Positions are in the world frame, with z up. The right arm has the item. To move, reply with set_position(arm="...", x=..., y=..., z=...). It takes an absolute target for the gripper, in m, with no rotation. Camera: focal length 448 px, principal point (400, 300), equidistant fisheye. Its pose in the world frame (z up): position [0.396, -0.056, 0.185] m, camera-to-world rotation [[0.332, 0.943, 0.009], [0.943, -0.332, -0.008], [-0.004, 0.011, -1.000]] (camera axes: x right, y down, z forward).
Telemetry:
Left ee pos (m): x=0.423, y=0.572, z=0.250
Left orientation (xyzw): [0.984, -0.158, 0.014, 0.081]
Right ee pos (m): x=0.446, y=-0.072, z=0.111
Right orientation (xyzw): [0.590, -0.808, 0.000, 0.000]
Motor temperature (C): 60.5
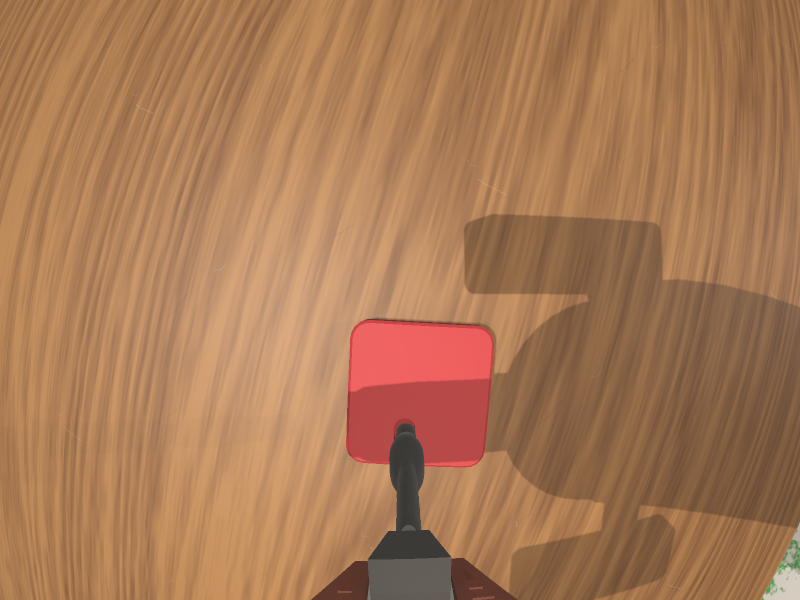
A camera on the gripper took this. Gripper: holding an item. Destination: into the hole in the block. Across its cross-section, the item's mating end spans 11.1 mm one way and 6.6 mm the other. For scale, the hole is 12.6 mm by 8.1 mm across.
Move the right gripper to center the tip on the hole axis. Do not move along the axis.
set_position(arm="right", x=0.452, y=-0.075, z=0.111)
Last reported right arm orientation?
[0.590, -0.808, 0.000, 0.000]
